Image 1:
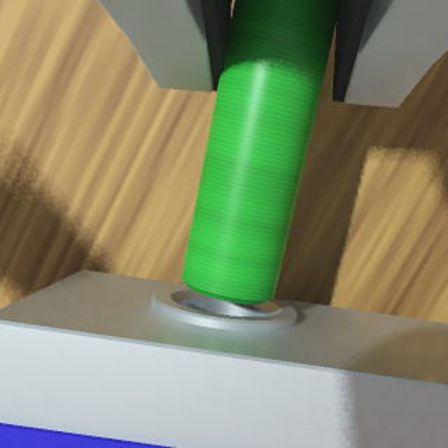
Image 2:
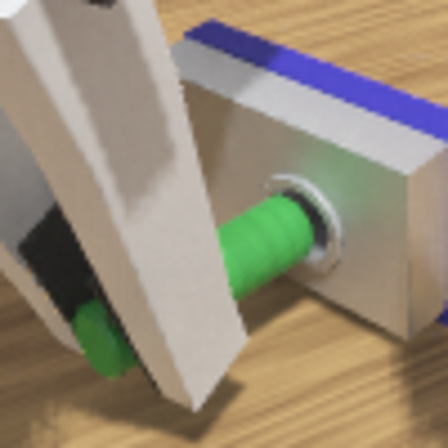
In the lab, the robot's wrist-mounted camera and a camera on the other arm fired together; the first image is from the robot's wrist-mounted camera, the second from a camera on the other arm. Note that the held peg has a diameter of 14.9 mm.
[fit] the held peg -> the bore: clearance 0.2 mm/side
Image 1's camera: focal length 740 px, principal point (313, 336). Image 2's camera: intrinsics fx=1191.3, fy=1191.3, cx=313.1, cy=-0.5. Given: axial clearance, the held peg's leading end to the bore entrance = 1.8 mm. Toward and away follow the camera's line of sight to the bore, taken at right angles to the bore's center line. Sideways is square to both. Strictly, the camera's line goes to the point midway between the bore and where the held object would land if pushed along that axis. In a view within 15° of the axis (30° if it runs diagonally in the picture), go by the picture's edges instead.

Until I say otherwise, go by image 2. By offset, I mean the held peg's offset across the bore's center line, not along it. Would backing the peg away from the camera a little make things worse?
No
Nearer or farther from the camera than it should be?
nearer
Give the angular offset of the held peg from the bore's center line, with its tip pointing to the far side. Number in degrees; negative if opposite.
-3
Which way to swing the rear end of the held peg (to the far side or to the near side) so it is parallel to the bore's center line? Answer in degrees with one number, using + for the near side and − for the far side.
3
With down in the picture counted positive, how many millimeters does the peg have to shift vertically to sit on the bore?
0.7 mm
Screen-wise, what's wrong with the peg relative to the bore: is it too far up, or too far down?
It's too far up on the screen.
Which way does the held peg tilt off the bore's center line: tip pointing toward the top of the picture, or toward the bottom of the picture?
down
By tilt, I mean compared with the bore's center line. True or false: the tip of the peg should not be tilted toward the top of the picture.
False
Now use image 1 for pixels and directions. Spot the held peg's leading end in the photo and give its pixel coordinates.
(226, 292)
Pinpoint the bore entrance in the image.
(226, 302)
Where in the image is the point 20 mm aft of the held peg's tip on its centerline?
(253, 165)
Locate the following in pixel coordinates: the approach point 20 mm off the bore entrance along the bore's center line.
(241, 175)
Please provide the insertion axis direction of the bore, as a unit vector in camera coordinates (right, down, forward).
[-0.15, 0.96, 0.24]
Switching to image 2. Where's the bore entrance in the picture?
(297, 225)
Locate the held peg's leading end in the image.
(291, 225)
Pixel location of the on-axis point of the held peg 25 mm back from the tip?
(202, 279)
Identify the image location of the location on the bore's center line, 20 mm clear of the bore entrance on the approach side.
(233, 271)
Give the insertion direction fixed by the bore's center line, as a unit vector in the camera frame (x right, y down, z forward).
[0.65, -0.35, 0.68]
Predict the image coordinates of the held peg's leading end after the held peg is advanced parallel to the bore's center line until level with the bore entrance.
(297, 221)
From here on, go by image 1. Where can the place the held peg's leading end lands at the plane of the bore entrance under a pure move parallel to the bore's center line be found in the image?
(225, 303)
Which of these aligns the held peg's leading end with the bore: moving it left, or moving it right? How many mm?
right, 0.1 mm
